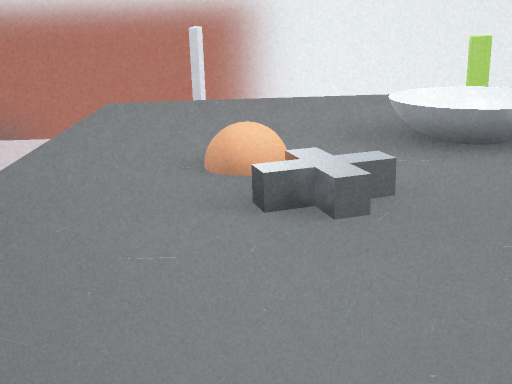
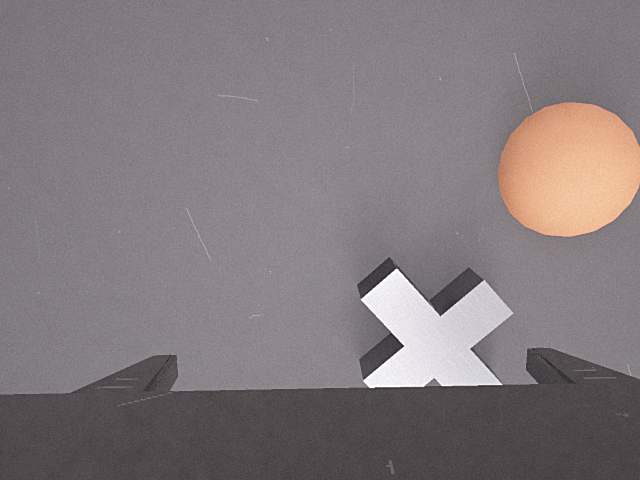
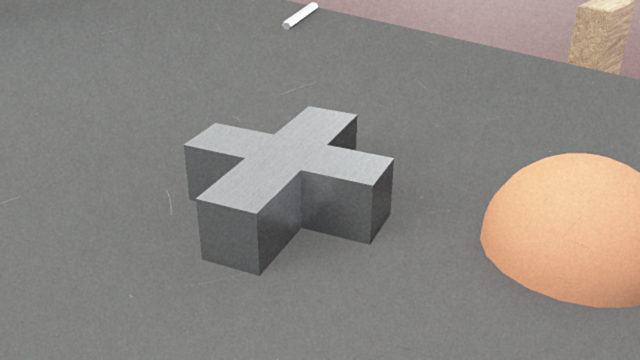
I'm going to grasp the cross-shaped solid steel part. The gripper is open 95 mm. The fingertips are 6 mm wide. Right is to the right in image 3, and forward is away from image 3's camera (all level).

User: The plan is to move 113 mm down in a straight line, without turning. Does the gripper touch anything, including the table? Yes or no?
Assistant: No
